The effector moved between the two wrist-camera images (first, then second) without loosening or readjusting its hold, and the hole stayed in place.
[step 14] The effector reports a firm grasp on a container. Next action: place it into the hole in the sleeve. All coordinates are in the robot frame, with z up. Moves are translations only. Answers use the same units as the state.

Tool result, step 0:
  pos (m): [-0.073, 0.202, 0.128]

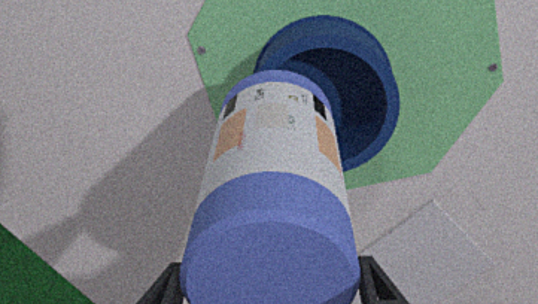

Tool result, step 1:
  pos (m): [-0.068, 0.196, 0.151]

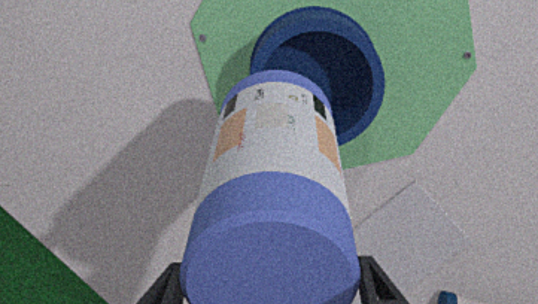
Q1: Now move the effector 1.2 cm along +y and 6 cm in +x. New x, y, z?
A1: [-0.008, 0.208, 0.151]

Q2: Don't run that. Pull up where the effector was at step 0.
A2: [-0.073, 0.202, 0.128]
